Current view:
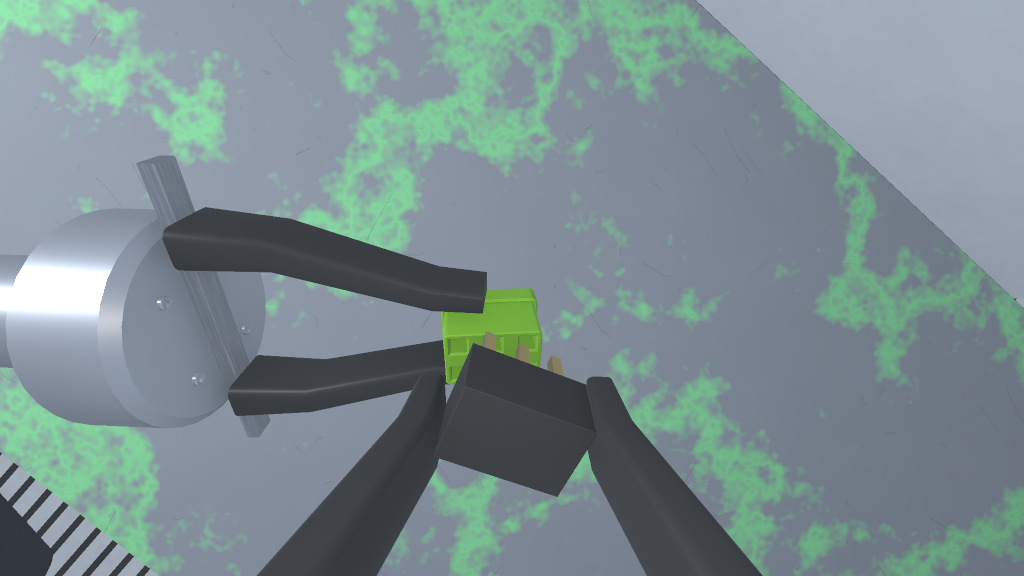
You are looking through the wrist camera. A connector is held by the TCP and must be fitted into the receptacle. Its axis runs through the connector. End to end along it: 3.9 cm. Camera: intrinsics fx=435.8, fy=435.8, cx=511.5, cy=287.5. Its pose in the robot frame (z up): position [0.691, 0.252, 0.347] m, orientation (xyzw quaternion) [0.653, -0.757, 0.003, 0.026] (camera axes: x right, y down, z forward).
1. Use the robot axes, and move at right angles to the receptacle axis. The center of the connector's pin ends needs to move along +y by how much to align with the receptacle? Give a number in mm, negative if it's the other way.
7.3
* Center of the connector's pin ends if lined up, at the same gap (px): (494, 364)
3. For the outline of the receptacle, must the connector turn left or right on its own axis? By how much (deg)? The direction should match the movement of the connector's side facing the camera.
22° left
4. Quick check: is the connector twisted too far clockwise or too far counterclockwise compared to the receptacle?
clockwise
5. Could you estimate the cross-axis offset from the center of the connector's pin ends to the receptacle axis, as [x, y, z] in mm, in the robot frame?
[0.8, 7.3, 0.4]
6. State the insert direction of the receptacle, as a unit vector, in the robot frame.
[0.48, 0.00, -0.88]
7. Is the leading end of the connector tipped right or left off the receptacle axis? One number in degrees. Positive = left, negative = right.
-6
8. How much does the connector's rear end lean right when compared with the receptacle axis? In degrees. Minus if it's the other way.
-6
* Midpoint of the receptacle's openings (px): (493, 359)
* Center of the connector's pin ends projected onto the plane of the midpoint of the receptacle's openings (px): (514, 357)
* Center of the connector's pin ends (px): (515, 363)
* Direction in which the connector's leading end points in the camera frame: [0.02, -0.39, 0.92]
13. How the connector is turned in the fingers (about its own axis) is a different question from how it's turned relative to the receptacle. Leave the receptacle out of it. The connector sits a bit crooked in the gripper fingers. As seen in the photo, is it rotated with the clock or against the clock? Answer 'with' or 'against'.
with
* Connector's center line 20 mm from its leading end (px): (514, 399)
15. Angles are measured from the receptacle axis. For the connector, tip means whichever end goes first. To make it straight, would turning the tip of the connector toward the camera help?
Yes
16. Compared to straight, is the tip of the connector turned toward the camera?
No
